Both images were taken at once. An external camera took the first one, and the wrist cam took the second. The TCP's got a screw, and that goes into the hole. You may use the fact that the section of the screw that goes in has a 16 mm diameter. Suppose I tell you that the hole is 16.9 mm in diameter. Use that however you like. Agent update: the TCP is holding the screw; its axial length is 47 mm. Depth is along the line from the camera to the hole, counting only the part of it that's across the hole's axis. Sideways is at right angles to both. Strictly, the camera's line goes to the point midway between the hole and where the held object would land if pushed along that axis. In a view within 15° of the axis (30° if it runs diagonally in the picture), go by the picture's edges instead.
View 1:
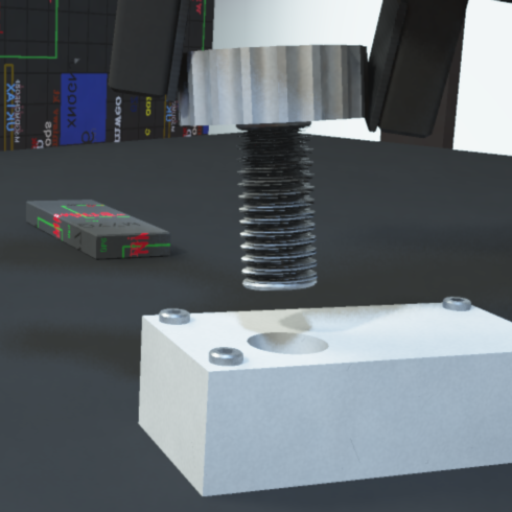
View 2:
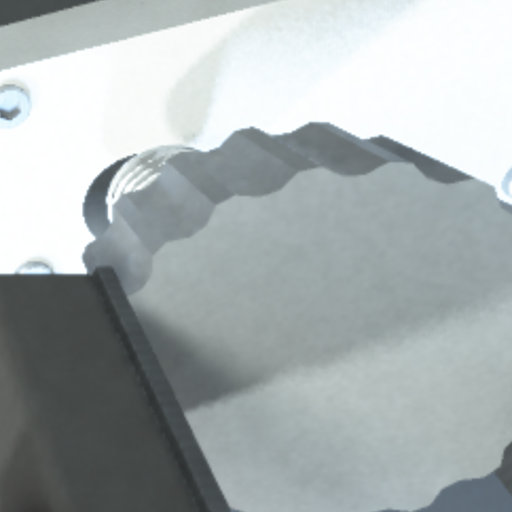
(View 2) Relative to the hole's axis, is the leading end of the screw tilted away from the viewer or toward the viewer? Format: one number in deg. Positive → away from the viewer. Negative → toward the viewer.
6
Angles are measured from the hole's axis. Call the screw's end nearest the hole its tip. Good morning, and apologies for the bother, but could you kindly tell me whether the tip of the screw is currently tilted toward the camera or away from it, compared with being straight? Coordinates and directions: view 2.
Away
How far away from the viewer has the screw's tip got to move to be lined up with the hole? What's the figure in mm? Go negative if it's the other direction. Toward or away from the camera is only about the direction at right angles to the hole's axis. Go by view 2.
5.0
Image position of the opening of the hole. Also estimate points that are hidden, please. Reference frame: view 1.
[287, 343]
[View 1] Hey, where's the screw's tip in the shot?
[279, 284]
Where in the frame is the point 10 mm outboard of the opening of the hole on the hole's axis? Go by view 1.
[290, 295]
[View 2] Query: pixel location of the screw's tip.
[164, 195]
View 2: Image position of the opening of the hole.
[138, 202]
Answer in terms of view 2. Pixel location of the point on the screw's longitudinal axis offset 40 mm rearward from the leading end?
[291, 324]
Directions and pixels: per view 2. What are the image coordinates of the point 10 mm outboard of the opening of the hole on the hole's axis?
[163, 229]
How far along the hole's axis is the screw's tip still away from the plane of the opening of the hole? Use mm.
10.9 mm
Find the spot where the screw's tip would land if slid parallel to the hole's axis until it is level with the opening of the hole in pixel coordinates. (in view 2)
[136, 167]
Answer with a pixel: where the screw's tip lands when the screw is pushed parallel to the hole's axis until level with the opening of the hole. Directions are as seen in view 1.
[276, 335]
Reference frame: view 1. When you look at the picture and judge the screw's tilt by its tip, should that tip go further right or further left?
The tip should go further left.
